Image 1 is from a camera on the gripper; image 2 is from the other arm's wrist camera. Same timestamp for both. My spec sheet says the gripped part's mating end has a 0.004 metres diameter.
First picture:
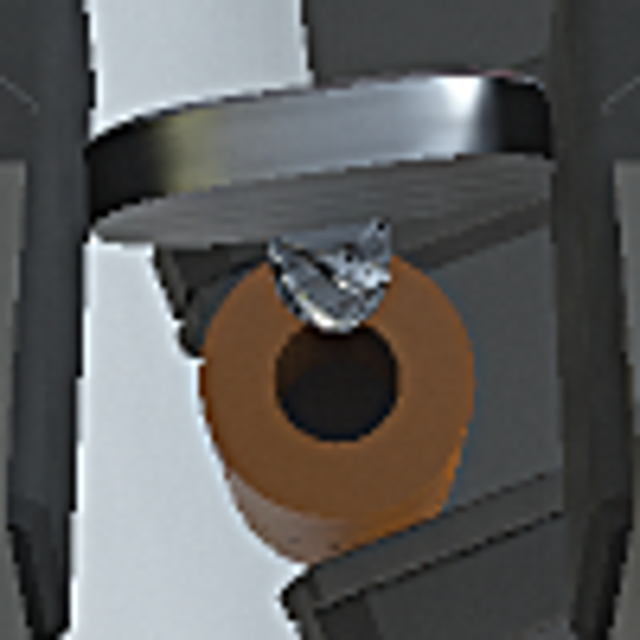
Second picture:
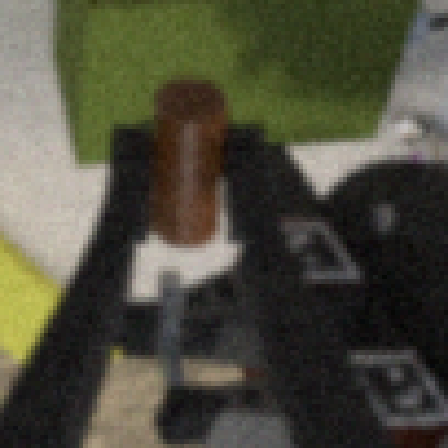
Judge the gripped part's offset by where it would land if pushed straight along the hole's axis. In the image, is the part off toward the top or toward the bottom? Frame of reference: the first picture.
Top

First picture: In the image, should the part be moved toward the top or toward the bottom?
Bottom

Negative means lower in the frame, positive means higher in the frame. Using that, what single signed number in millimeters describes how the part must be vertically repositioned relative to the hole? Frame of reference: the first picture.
-2.1 mm
